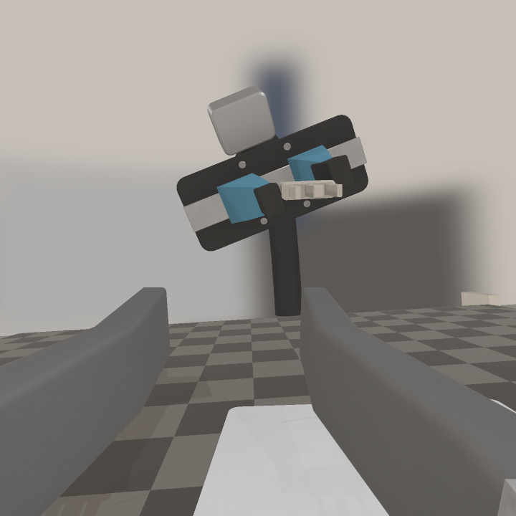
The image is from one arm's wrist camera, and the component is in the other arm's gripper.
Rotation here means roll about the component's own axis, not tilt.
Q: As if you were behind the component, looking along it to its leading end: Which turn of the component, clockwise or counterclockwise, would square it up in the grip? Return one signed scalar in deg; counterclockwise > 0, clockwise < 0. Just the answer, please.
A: -18
